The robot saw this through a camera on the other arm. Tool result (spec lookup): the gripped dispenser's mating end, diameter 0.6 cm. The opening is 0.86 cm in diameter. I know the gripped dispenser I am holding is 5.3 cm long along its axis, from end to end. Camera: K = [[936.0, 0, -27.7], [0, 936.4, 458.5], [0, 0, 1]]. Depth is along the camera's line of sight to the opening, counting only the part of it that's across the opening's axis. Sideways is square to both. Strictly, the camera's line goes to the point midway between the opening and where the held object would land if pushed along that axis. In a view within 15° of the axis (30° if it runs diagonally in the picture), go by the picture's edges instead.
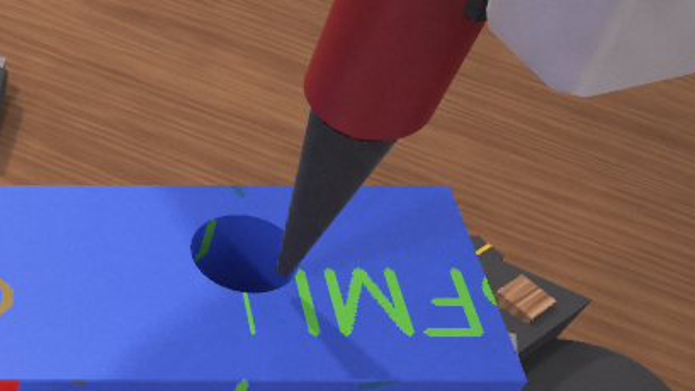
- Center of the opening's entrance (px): [245, 252]
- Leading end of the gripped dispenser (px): [283, 270]
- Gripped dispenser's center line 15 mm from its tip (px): [356, 119]
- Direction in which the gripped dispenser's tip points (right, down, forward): [0.00, 0.44, 0.90]
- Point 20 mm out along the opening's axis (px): [324, 16]
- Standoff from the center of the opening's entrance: 1.5 mm
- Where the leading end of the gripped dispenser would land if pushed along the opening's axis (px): [278, 283]
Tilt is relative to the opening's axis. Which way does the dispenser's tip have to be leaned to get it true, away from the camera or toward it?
Toward
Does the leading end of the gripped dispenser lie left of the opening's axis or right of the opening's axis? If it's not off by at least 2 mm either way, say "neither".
Right
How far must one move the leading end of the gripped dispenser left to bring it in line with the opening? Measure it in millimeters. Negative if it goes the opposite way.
3.2
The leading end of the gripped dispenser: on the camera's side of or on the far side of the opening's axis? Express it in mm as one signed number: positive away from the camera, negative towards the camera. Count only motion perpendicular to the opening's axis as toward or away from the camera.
-2.2
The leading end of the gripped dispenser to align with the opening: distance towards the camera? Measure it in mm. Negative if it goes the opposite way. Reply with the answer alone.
-2.2
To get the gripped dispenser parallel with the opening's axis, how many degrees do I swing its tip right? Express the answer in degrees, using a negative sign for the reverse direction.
3
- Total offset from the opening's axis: 3.9 mm
